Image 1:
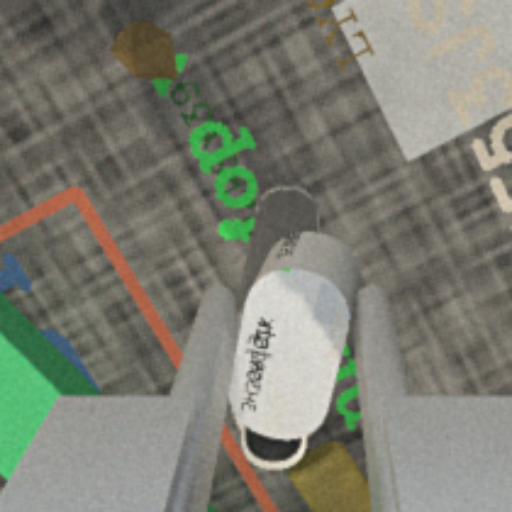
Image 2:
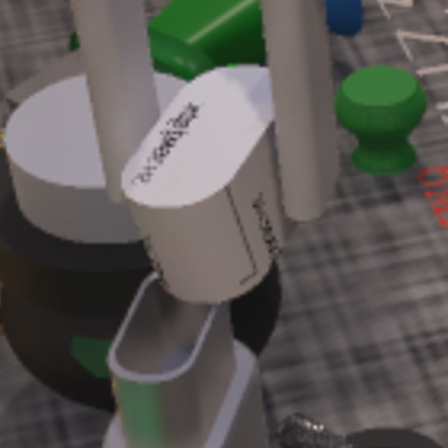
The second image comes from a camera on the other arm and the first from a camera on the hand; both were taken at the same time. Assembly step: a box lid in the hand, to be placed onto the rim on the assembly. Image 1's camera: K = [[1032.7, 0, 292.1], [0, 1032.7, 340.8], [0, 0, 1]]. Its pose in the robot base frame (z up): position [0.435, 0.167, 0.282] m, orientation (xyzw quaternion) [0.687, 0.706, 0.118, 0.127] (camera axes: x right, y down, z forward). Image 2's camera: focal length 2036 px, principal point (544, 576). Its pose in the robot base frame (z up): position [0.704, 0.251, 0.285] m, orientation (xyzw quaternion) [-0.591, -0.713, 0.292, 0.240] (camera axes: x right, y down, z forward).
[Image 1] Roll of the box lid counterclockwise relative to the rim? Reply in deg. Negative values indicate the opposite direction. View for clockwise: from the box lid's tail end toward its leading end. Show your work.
Across its leading end, its midline runs from (257, 301) to (349, 324)
Matched to the rim, that would run from (256, 310) to (350, 315)
So it's rolled about 12° clockwise
=> -12

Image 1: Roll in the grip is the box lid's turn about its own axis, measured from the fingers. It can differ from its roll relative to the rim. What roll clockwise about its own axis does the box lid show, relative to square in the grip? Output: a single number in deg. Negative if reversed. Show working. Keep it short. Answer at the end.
Across its leading end, its midline runs from (257, 301) to (349, 324)
Square in the fingers, that would run from (256, 310) to (350, 315)
So it's rolled about 12° clockwise
=> 12

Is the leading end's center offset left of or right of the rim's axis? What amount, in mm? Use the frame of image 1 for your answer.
Right, 4.2 mm

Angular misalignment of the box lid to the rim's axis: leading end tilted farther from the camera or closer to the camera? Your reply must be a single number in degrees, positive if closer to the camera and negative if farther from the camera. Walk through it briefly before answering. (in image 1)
If it were straight, the box lid would be seen about 18° from end-on
It's seen about 25° from end-on
Its tail end leans 25 - 18 = 7° farther from the camera, so its leading end points closer to the camera
=> 7

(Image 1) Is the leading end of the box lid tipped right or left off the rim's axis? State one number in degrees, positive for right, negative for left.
8

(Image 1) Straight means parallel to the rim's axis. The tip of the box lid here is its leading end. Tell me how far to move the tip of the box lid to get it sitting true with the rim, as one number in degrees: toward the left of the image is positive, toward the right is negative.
8°

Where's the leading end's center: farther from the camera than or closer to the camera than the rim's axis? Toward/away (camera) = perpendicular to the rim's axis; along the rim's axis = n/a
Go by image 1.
Closer

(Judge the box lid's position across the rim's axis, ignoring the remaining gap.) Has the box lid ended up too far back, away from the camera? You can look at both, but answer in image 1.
No
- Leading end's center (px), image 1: (303, 313)
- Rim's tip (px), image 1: (273, 405)
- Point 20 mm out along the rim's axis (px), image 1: (268, 456)
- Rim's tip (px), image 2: (167, 321)
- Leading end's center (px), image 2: (239, 231)
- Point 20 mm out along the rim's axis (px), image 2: (145, 194)
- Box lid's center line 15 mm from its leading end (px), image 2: (208, 143)
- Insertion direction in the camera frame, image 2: [0.00, 0.70, 0.71]
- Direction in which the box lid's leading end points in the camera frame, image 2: [0.16, 0.64, 0.76]
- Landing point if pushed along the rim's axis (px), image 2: (241, 245)
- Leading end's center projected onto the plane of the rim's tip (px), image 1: (303, 308)

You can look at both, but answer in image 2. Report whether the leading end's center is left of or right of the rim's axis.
Right

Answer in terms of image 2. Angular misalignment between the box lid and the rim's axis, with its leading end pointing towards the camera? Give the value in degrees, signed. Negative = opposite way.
-2

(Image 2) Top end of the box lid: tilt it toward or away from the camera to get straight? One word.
away
